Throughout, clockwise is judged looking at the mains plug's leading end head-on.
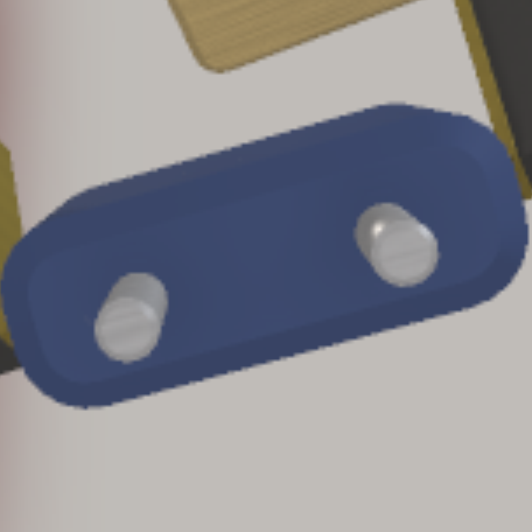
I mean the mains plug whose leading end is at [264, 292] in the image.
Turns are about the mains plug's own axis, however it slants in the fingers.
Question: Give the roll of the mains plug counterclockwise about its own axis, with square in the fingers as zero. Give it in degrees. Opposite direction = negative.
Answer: -4

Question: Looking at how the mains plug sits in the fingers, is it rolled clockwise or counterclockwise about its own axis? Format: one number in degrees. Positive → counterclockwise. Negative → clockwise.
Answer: -4
